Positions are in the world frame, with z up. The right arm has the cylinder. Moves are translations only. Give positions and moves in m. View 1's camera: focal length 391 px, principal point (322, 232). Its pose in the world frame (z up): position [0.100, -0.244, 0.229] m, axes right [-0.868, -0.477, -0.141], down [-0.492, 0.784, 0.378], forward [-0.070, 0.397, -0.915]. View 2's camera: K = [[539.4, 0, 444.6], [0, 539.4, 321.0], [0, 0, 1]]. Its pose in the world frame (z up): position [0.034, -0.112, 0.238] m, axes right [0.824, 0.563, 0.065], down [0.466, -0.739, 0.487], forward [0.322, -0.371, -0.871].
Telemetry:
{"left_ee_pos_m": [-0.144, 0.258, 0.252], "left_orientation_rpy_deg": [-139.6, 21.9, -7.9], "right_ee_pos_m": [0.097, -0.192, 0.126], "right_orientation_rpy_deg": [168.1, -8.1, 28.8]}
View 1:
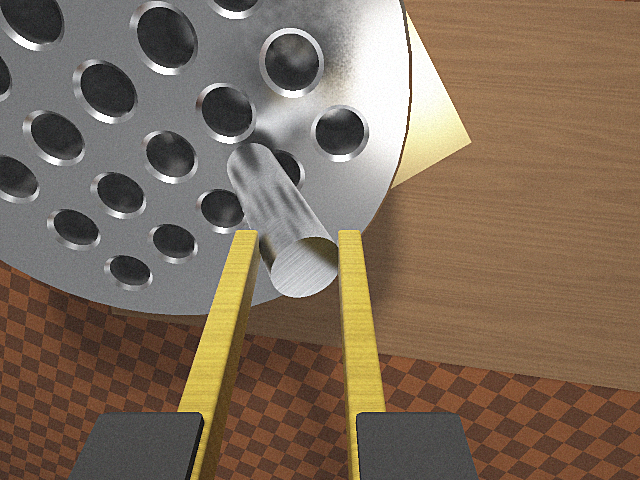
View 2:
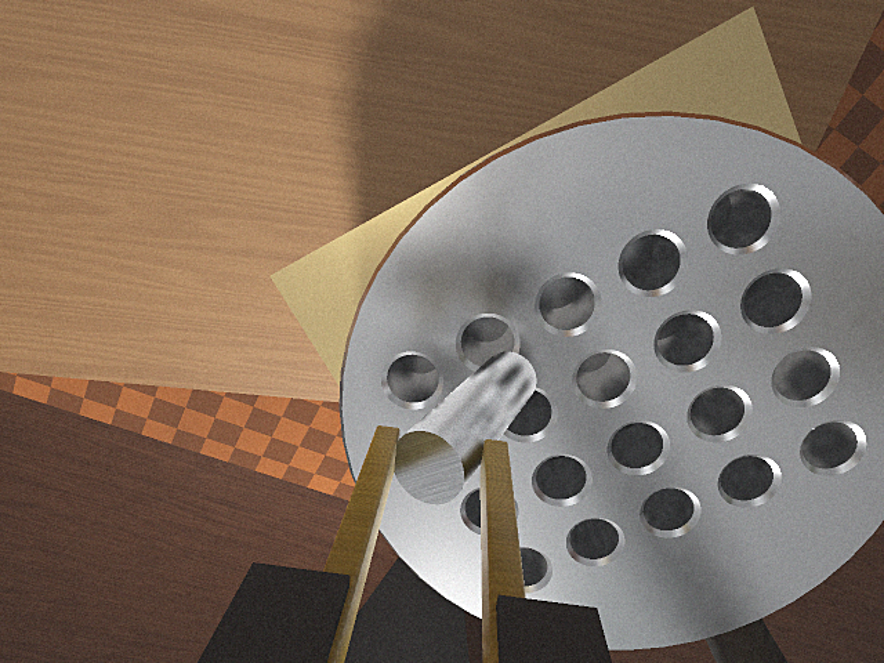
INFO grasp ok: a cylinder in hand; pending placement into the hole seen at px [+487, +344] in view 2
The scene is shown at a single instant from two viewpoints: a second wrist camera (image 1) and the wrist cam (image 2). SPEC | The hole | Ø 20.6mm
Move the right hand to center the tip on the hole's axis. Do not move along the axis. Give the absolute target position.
[0.085, -0.189, 0.123]
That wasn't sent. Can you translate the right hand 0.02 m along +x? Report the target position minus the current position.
[0.020, 0.000, 0.000]
